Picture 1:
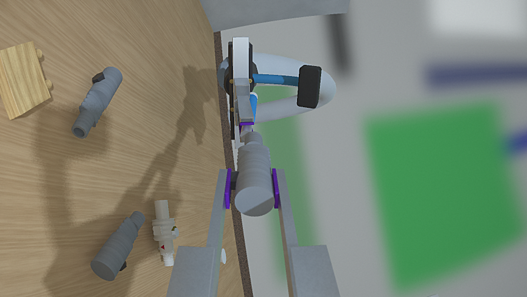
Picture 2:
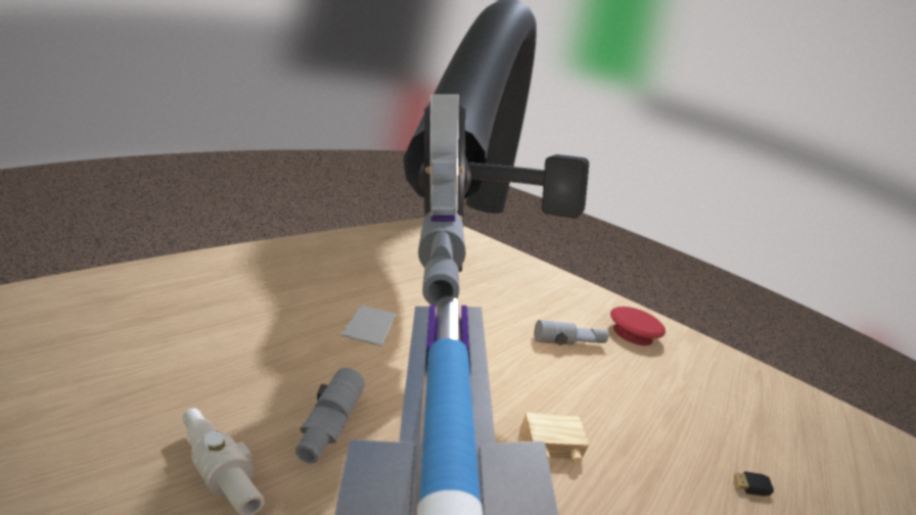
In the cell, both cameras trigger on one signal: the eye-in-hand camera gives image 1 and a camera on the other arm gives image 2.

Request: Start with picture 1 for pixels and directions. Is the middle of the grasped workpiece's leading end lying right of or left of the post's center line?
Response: right
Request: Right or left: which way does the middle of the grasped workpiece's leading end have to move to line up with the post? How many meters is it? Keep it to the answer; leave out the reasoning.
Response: 0.0063 m left
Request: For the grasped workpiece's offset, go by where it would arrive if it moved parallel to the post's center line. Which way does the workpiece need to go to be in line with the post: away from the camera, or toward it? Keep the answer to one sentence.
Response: It needs to go toward the camera.
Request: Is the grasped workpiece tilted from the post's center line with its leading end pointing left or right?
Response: left
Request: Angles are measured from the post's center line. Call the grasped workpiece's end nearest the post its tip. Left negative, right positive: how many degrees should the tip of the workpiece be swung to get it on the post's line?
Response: 3°
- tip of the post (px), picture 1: x=245, y=135
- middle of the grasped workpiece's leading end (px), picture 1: x=253, y=139
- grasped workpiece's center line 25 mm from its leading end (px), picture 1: x=253, y=155
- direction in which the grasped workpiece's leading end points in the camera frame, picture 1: [-0.03, -0.47, 0.88]
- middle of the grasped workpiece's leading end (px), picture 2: x=440, y=291
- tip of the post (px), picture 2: x=447, y=307
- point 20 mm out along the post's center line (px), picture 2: x=447, y=285
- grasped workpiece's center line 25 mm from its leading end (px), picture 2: x=441, y=264
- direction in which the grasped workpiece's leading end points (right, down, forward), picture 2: [0.01, 0.37, -0.93]
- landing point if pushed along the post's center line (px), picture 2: x=440, y=291
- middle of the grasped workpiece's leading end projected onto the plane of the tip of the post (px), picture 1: x=253, y=138
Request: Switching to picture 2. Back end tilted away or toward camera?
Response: toward
